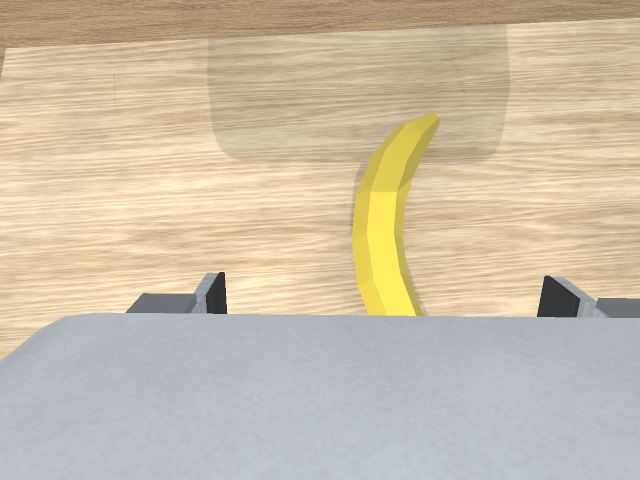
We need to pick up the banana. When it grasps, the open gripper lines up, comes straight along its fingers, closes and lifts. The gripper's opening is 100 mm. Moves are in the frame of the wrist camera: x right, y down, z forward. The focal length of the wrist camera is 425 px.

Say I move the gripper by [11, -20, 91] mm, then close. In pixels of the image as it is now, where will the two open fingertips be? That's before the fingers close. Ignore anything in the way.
[285, 239] and [471, 241]

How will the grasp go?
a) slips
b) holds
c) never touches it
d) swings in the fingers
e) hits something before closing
b

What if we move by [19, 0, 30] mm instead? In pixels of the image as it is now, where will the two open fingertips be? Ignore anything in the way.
[291, 291] and [546, 294]

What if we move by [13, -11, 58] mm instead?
[283, 259] and [501, 261]

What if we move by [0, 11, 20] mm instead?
[238, 324] and [508, 326]

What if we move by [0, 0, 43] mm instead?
[249, 288] and [486, 290]
